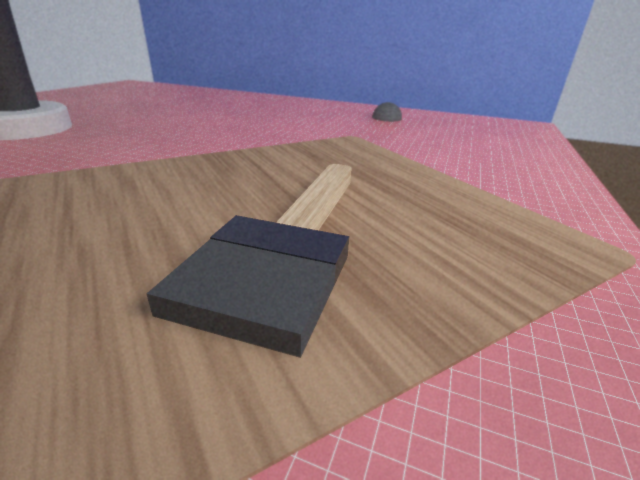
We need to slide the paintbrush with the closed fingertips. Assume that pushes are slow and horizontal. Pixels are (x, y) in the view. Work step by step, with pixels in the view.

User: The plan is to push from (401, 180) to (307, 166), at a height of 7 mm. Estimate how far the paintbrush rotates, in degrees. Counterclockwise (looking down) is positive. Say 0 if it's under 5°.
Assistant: Center of mass: (286, 240)
Looking along the push, its line passes 111 mm right of the center of mass.
Pushing on the right turns it counterclockwise.
Answer: 17
